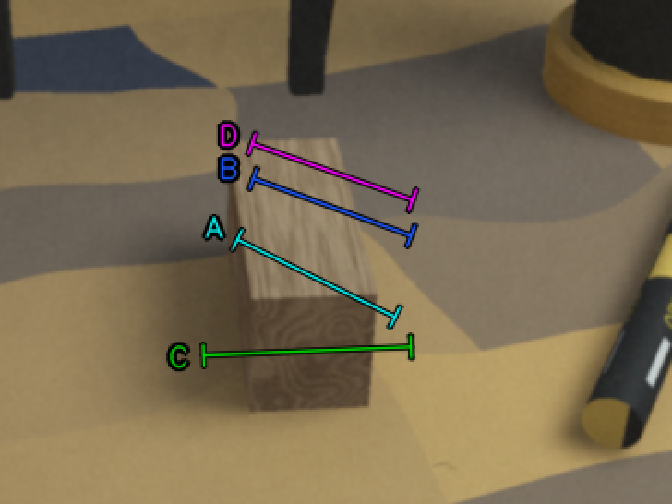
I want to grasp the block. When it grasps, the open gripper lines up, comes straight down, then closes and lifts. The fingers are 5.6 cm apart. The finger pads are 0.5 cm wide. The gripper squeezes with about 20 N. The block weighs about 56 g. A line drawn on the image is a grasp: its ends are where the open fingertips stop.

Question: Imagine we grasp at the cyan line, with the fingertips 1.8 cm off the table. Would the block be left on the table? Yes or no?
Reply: Yes
